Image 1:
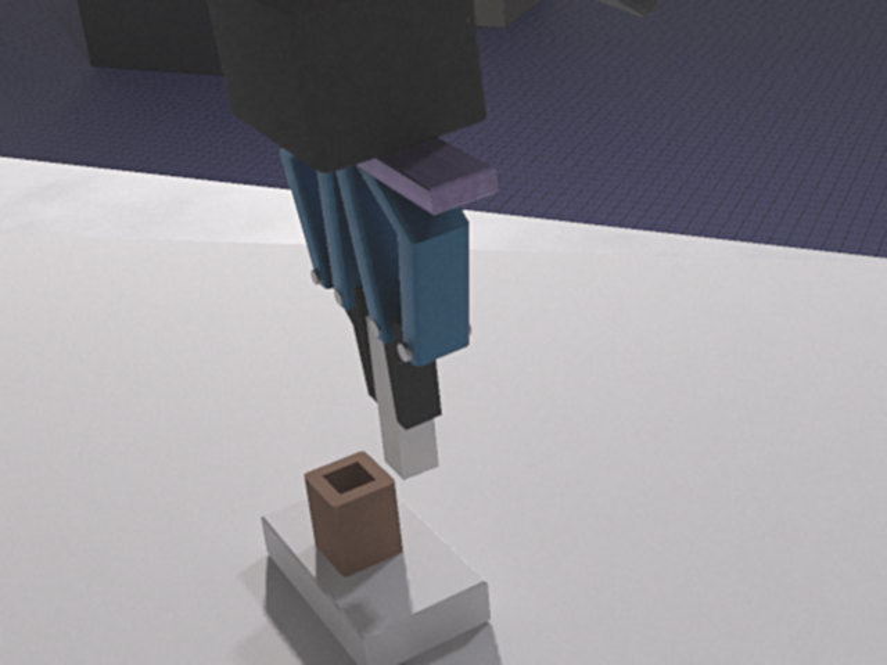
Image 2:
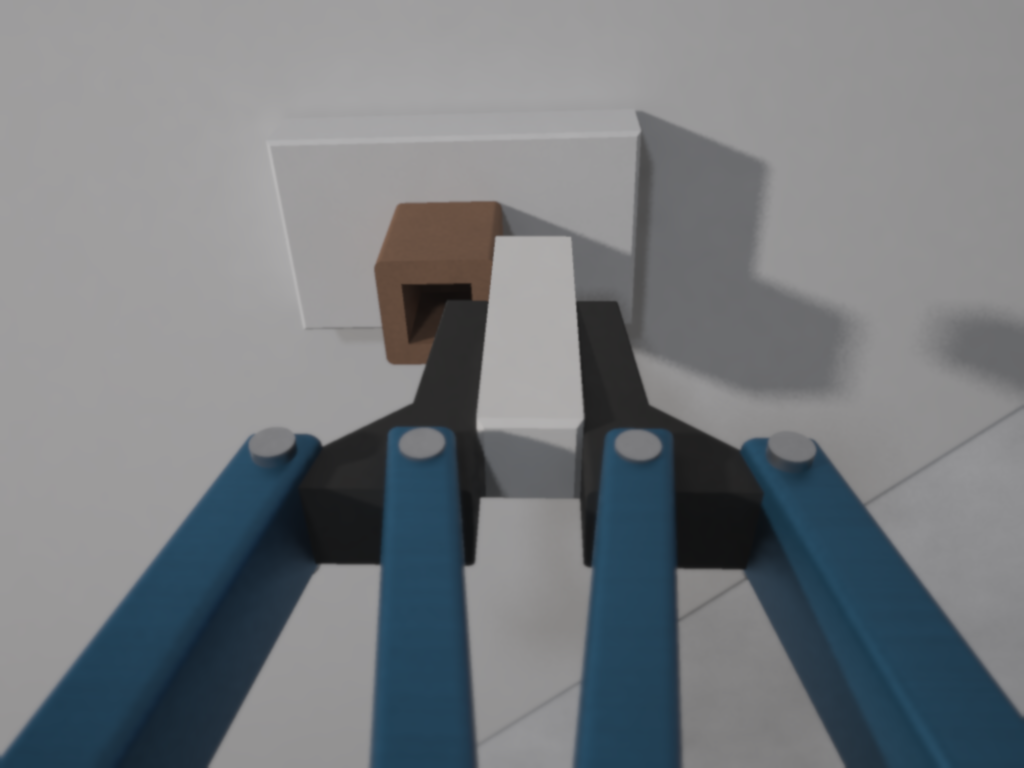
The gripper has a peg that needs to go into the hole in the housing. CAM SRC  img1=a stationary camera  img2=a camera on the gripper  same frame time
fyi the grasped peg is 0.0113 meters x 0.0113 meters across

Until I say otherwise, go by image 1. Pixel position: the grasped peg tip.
(411, 466)
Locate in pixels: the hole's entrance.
(349, 477)
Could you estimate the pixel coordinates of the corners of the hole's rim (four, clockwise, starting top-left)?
(321, 475), (357, 461), (376, 479), (340, 494)
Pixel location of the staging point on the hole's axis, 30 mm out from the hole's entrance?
(336, 389)
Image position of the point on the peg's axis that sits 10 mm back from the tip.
(408, 436)
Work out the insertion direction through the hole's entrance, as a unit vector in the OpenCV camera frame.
[0.08, 0.87, 0.48]
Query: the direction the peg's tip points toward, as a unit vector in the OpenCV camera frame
[0.08, 0.87, 0.48]
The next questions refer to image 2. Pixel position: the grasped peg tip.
(533, 268)
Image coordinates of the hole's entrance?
(439, 314)
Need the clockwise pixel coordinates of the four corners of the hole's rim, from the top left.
(401, 284), (471, 282), (475, 343), (408, 344)
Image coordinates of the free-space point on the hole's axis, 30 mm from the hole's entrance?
(418, 417)
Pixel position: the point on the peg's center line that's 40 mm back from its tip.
(530, 422)
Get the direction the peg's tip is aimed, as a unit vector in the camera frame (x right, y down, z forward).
[0.03, -0.56, 0.83]
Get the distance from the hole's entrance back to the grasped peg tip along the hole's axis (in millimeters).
8.0 mm
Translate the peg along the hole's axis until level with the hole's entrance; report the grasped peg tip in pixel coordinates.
(533, 246)
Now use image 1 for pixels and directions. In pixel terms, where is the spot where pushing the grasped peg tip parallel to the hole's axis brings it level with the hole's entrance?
(414, 489)
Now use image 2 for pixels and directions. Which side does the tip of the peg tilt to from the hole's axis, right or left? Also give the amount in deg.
0°
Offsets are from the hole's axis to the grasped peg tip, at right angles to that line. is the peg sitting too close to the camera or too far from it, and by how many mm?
too close to the camera, 14.8 mm
